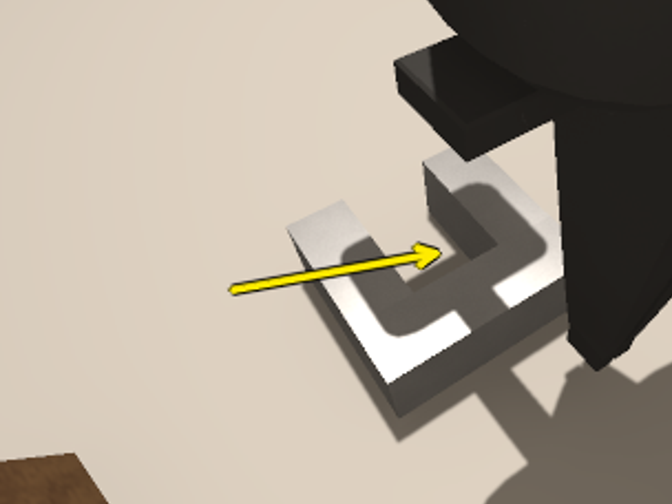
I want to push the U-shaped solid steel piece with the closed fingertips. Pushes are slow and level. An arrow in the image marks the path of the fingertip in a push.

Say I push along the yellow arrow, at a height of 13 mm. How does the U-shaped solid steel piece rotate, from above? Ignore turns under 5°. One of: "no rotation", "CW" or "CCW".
CW
